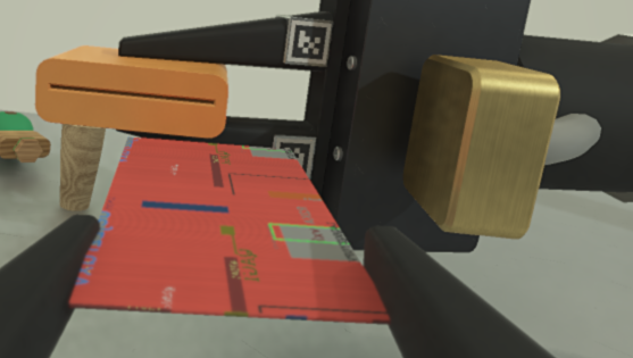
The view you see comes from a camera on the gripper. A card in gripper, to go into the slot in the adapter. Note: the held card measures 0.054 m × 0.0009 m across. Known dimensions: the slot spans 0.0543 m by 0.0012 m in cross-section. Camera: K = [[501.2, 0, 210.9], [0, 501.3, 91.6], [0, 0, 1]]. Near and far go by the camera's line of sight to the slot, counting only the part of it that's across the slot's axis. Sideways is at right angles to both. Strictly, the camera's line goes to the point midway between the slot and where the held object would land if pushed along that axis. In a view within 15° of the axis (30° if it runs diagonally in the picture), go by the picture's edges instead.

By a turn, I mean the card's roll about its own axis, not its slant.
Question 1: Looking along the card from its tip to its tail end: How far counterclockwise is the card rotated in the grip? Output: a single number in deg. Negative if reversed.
4.8
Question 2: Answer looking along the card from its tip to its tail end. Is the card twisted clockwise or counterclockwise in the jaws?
counterclockwise
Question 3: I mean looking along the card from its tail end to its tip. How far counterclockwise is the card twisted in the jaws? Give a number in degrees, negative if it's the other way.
-4.8
